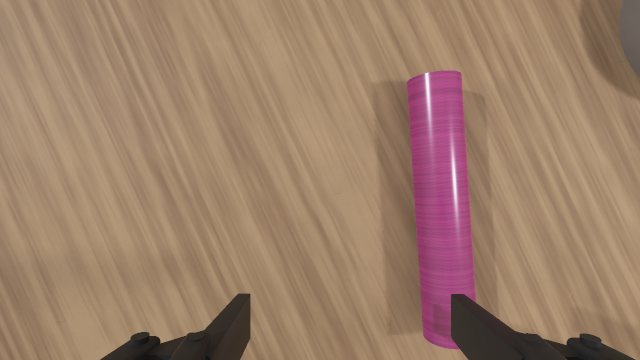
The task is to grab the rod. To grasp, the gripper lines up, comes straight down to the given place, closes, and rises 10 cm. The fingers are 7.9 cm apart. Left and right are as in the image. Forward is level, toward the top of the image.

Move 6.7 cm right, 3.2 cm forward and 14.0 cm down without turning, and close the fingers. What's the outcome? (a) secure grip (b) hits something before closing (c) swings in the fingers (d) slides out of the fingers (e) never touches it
a

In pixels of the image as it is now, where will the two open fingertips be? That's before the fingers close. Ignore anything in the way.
[369, 205] and [465, 205]

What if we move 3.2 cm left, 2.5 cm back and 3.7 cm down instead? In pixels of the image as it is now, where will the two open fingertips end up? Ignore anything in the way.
[204, 332] and [359, 332]

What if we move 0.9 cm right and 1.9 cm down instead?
[279, 298] and [453, 298]

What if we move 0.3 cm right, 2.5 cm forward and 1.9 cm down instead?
[266, 242] and [441, 242]

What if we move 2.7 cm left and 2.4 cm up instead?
[148, 347] and [394, 348]

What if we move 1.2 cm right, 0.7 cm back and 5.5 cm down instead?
[293, 287] and [433, 287]

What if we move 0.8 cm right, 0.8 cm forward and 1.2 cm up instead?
[264, 307] and [487, 308]
